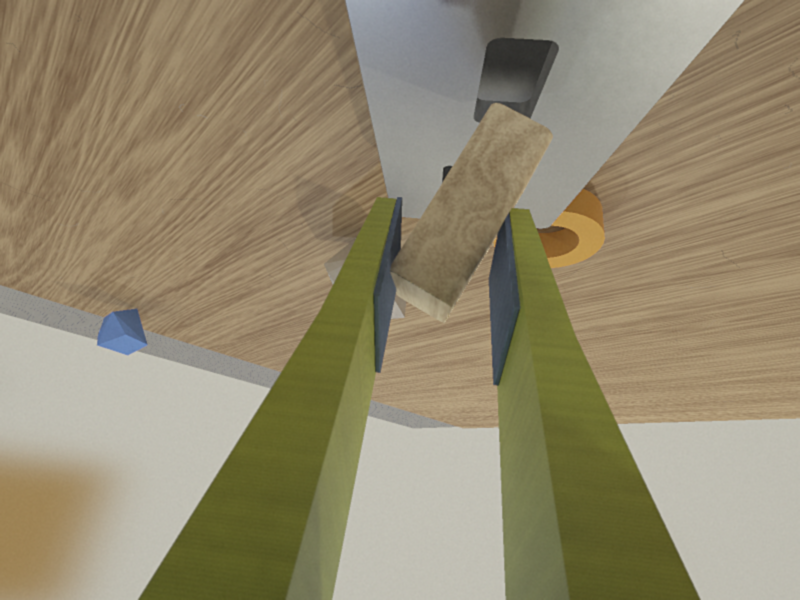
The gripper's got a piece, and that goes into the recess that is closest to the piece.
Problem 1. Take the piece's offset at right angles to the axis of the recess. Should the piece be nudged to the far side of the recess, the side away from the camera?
Yes
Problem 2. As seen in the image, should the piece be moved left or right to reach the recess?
Left
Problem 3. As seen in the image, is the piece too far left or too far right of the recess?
Too far right
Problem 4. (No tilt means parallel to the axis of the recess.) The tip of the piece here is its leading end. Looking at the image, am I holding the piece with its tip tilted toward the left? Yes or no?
No
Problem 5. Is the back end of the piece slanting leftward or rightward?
It slants leftward.
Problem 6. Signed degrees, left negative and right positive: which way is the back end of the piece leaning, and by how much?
-25.1°
